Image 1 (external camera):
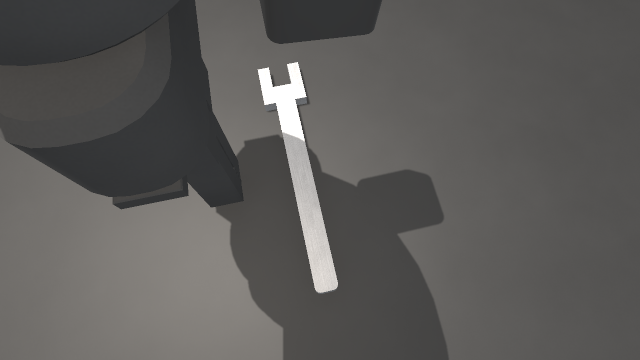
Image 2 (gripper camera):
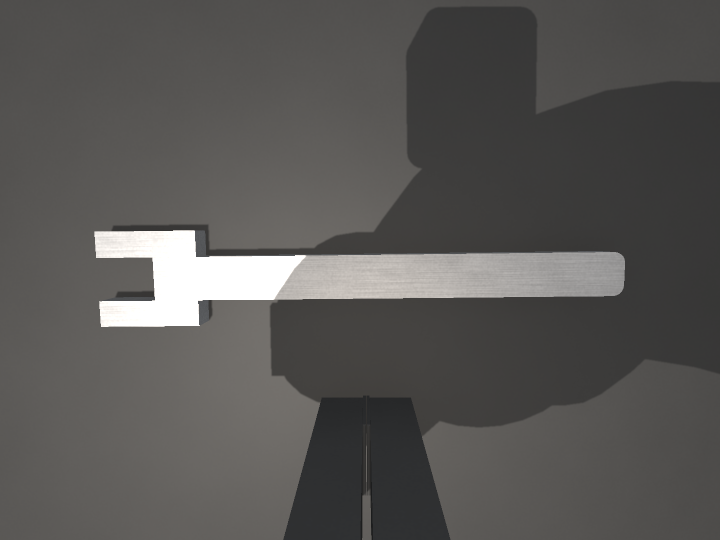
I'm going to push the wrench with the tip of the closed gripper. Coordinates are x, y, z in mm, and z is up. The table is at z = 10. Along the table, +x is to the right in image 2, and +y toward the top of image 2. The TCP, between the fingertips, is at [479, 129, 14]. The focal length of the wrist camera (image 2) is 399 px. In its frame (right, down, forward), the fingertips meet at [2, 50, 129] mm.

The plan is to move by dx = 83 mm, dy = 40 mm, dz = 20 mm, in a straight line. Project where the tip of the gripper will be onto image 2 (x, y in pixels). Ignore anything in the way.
[686, 318]

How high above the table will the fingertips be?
25 mm

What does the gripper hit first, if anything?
Nothing
